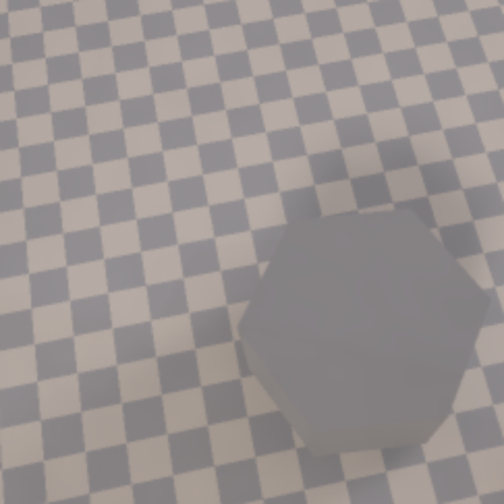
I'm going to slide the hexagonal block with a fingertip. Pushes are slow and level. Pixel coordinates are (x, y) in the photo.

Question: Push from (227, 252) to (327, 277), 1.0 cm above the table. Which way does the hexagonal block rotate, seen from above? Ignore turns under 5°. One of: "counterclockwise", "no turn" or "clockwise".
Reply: clockwise
